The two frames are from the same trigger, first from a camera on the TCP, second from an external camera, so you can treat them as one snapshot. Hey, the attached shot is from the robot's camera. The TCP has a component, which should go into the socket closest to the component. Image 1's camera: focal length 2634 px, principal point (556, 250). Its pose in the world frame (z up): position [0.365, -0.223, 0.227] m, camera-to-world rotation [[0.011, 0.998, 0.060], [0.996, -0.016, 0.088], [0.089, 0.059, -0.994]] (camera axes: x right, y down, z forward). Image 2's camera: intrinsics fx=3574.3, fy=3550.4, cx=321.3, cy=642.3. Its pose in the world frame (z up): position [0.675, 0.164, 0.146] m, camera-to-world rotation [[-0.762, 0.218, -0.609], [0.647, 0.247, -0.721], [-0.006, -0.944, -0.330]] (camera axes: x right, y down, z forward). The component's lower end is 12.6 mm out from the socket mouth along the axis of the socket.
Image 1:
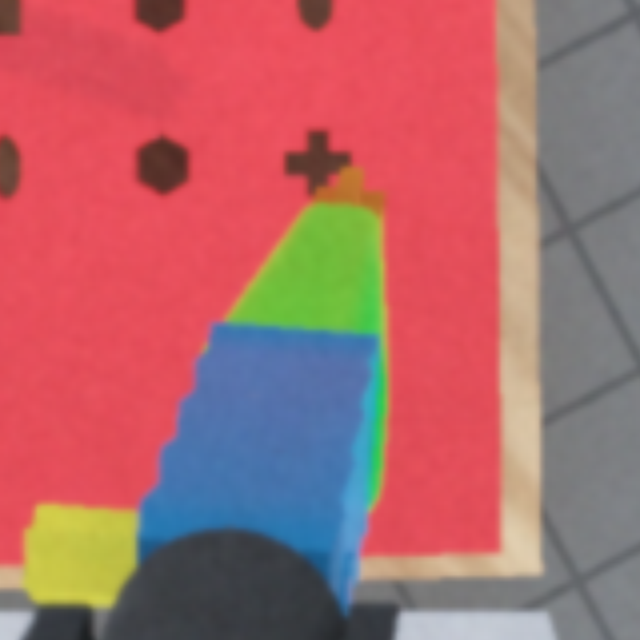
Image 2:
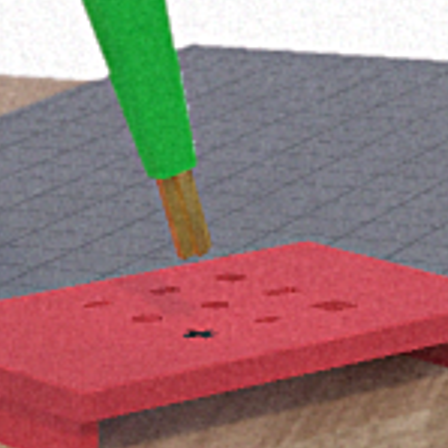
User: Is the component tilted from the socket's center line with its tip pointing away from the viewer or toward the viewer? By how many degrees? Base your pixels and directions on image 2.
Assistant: Away, 5 deg
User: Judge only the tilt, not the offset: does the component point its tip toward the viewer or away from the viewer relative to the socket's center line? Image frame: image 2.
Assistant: Away
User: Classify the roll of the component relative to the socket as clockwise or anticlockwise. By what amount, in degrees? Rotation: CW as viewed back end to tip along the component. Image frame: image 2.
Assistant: Clockwise, 5 deg
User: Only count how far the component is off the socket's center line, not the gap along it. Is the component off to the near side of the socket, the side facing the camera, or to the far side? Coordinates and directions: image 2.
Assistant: near
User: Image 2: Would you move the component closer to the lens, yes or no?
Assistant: No
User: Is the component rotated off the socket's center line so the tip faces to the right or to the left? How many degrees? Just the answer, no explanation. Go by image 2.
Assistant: Right, 14 deg
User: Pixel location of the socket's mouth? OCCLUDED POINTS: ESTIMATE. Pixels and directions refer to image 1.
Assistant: (318, 163)
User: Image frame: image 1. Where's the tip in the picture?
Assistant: (351, 198)
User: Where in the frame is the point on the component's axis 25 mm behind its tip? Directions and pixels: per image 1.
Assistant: (322, 306)
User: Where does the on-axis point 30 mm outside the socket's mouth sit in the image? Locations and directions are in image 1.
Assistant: (317, 175)
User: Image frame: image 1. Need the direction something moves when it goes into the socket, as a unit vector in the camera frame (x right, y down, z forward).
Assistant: [-0.09, -0.06, 0.99]
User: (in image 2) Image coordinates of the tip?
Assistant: (195, 252)
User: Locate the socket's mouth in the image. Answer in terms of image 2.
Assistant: (199, 334)
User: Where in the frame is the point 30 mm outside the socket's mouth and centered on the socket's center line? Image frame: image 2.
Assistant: (195, 125)
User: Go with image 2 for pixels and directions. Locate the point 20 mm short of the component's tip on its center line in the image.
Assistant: (157, 118)
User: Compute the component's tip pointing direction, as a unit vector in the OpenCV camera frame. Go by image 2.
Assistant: [0.24, 0.88, 0.40]
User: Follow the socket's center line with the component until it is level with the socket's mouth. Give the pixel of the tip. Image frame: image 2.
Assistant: (197, 339)
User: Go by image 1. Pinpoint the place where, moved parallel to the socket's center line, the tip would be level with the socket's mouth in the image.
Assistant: (349, 192)
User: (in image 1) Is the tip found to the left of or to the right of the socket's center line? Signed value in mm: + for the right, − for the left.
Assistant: +2.4
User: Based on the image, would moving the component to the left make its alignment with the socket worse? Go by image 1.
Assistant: No
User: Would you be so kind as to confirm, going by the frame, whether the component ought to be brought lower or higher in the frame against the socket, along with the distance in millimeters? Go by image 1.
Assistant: Higher, 2.3 mm
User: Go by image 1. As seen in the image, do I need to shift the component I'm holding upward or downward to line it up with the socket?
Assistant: upward
